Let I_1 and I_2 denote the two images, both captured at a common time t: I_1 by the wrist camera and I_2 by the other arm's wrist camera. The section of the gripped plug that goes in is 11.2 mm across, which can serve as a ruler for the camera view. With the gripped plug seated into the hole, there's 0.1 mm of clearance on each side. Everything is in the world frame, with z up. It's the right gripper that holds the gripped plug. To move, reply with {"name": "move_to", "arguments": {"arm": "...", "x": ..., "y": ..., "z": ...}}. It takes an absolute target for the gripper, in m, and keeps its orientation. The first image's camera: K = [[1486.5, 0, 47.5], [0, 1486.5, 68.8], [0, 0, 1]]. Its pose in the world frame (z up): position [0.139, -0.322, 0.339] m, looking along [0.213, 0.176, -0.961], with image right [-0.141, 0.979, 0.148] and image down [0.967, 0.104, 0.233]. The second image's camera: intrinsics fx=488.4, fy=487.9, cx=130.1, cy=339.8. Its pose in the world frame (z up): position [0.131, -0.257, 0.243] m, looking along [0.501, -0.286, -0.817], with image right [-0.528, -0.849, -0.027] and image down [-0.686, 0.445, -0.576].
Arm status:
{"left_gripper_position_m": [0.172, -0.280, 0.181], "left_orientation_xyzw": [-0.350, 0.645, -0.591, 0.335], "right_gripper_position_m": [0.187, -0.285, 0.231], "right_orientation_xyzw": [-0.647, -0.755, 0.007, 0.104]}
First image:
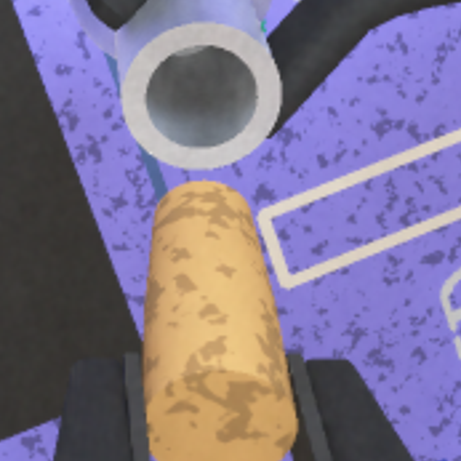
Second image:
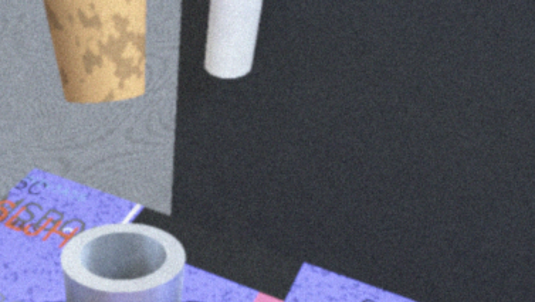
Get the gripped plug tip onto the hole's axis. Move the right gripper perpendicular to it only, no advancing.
{"name": "move_to", "arguments": {"arm": "right", "x": 0.182, "y": -0.284, "z": 0.232}}
